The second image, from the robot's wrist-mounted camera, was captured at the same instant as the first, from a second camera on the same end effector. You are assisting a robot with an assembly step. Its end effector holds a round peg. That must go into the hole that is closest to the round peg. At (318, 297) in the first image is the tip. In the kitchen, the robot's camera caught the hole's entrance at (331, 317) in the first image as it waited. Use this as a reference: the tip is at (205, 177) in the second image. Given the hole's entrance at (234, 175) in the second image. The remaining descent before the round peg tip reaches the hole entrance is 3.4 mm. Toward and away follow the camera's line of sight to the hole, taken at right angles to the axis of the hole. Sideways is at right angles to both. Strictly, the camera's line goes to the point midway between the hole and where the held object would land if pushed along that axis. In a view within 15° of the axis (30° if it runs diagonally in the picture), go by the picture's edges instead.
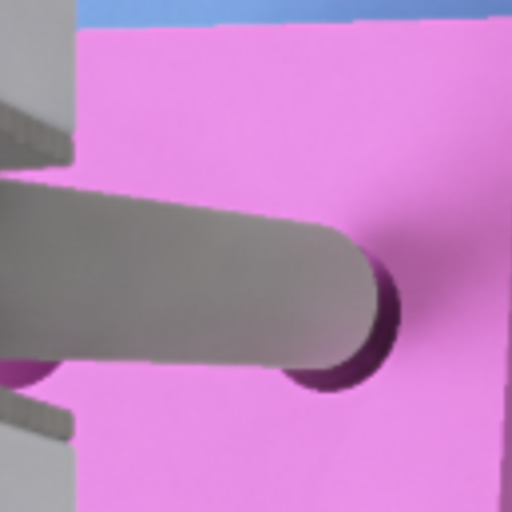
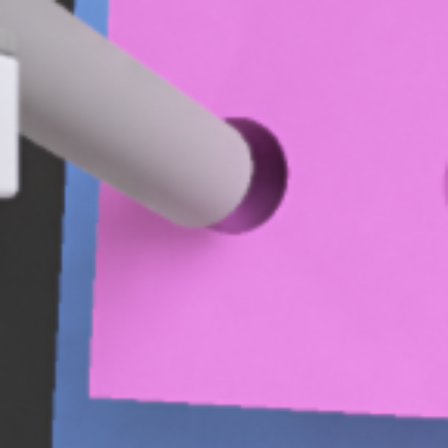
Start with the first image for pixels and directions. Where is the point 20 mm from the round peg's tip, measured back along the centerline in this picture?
(153, 282)

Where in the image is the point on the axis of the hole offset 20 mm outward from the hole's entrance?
(169, 241)

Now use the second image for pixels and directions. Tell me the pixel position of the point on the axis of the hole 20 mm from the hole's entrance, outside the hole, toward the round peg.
(109, 142)

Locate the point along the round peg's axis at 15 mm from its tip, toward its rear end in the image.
(112, 117)

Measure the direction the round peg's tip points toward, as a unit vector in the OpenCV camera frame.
[0.25, 0.18, 0.95]

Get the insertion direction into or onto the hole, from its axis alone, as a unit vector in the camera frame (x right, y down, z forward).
[0.26, 0.00, 0.97]

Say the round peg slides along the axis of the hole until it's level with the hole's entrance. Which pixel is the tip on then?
(225, 182)

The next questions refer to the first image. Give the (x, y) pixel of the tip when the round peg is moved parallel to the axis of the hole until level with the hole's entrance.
(343, 308)

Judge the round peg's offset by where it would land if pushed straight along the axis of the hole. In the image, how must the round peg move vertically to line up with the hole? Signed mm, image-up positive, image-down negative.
-0.8 mm

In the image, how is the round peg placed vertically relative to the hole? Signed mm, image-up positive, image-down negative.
+0.8 mm

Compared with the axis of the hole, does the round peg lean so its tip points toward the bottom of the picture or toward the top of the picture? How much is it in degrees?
9.3° up

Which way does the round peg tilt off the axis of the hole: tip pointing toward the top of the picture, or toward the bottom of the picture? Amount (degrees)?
9.3° up
